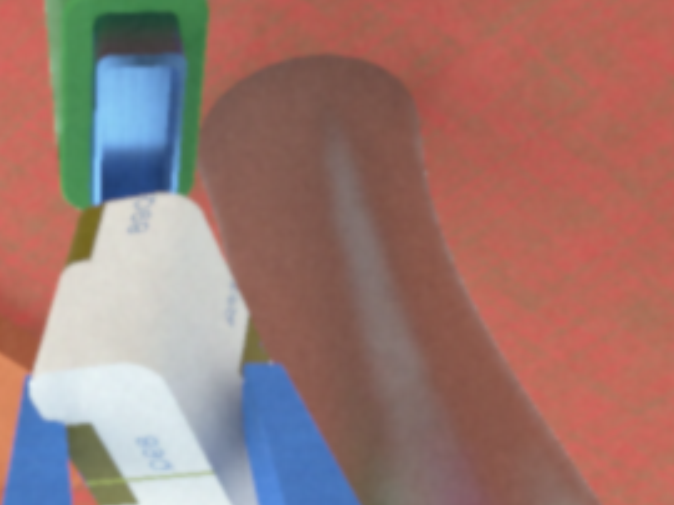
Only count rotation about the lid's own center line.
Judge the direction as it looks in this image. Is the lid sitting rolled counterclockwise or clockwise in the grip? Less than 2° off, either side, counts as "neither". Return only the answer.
counterclockwise
